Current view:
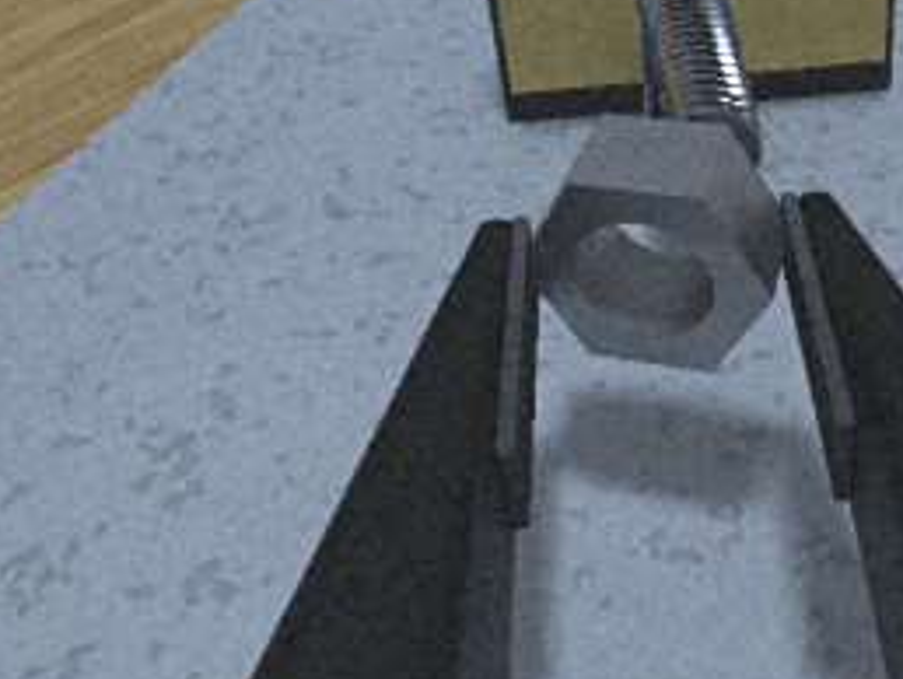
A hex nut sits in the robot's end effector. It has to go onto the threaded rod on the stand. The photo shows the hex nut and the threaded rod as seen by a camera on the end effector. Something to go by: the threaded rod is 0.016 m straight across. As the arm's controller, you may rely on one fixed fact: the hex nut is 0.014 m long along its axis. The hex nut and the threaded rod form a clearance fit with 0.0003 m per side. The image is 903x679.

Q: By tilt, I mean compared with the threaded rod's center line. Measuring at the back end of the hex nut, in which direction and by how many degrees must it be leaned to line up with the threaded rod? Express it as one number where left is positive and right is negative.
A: -18°
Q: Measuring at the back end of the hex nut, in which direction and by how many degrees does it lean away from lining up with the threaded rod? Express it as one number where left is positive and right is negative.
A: +18°
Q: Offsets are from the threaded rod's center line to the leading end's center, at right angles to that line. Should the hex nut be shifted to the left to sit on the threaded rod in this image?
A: No
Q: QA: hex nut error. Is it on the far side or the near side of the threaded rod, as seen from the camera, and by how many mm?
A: Near side, 5 mm
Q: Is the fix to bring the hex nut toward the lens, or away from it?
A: Away from the lens, 5 mm.
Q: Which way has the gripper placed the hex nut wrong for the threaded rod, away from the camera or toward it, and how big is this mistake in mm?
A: Toward the camera, 5 mm.
